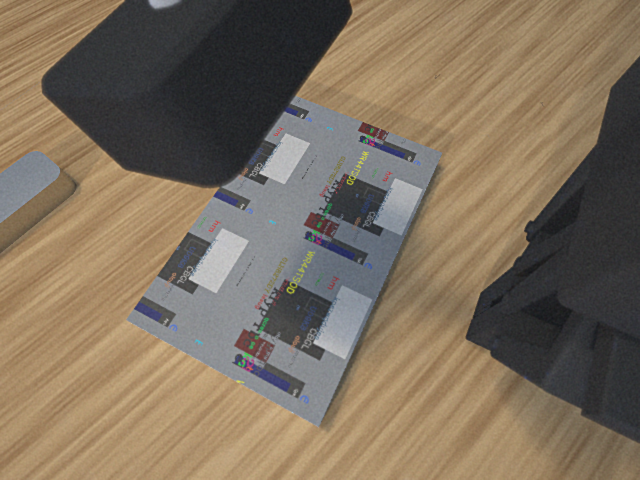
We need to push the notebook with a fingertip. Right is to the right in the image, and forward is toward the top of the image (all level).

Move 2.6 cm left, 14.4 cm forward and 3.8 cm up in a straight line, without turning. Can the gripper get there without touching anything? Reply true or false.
true
